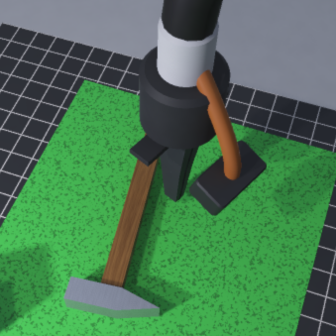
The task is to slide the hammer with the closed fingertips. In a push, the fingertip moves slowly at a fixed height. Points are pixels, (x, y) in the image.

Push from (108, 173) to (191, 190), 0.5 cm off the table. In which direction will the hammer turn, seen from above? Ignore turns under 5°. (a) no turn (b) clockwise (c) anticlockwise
b
